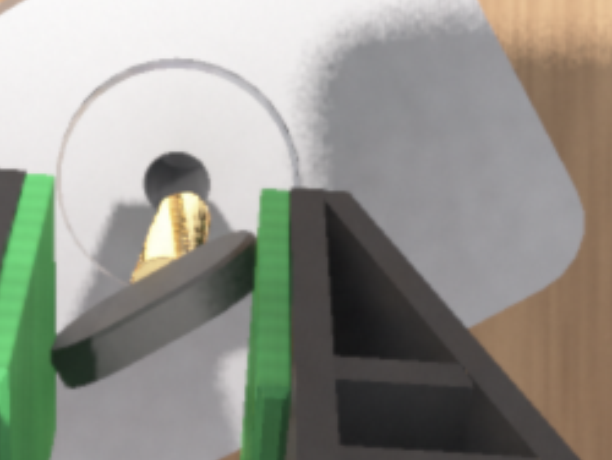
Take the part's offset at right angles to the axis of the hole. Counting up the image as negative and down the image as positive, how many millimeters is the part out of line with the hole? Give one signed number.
+1.4 mm

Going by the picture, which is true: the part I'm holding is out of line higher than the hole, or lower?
lower

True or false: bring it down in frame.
False

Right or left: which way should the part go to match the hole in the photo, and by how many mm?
Left, 0.6 mm

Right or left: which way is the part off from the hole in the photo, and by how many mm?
Right, 0.6 mm

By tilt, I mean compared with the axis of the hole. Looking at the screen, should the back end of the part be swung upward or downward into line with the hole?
downward
